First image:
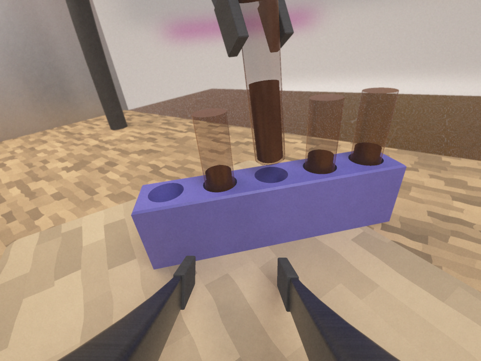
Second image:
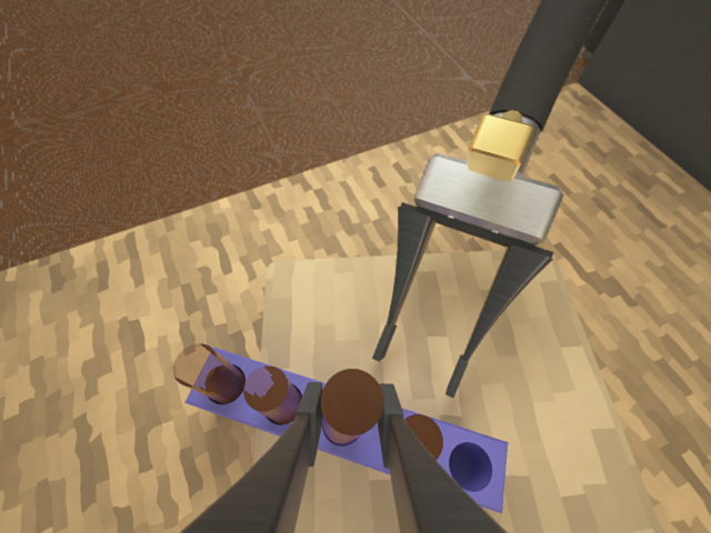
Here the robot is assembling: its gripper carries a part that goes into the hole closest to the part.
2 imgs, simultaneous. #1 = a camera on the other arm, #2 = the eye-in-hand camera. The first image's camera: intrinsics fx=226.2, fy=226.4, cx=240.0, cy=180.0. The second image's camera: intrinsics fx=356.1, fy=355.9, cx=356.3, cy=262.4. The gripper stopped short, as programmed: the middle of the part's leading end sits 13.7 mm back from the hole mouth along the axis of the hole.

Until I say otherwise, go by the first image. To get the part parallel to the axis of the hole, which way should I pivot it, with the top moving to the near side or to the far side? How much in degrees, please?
Far side, 1°
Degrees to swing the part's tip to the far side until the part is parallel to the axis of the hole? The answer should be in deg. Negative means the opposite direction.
-1
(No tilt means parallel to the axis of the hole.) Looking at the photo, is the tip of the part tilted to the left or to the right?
To the right.
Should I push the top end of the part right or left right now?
Right
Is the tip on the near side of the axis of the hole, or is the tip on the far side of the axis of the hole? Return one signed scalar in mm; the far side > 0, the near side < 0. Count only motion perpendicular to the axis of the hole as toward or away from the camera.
0.7
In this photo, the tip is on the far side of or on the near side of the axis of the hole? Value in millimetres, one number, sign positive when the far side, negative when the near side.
0.7
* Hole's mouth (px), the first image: [271, 174]
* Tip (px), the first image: [270, 158]
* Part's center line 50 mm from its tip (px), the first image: [264, 92]
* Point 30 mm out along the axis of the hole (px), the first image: [270, 139]
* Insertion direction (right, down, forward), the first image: [0.08, 0.86, 0.50]
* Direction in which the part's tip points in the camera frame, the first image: [0.14, 0.85, 0.51]
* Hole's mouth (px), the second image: [342, 423]
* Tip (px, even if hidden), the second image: [342, 422]
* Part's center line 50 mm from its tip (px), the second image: [346, 414]
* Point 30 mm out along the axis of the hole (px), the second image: [341, 418]
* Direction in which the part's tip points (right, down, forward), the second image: [-0.07, 0.47, 0.88]
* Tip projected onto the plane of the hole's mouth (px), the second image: [342, 424]
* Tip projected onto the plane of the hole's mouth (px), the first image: [270, 174]
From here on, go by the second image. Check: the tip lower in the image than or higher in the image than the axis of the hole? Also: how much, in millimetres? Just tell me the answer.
Lower, 0.9 mm
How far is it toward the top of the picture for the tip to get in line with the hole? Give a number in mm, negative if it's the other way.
0.9
